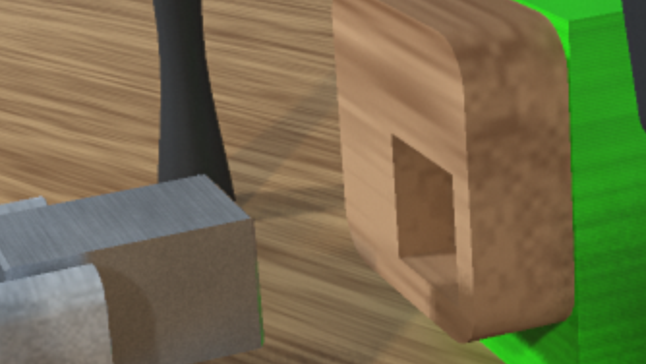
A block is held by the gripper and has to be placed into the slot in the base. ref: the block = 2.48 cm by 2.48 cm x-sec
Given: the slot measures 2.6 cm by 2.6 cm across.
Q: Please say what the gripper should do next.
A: It's lined up and straight, so push it straight in.

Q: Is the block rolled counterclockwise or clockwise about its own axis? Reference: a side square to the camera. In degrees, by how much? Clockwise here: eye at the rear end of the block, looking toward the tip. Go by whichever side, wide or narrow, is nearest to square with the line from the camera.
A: 24.2 deg clockwise

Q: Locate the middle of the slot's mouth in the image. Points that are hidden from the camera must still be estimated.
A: [424, 218]

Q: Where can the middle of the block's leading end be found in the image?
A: [237, 258]

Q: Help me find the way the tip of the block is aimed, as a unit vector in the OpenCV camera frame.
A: [0.96, -0.17, 0.23]

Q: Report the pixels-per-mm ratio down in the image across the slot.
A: 5.4

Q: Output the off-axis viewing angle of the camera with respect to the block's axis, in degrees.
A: 73.6

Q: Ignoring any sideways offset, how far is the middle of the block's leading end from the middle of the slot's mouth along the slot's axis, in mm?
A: 37.0 mm

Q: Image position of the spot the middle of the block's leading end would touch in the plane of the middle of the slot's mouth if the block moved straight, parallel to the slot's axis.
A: [423, 219]

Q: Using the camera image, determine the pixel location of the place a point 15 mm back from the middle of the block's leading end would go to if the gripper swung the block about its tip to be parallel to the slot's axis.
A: [158, 274]

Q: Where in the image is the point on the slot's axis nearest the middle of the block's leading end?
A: [237, 257]

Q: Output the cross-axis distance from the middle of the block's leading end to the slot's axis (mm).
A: 0.4

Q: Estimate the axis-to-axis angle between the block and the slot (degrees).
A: 0.2
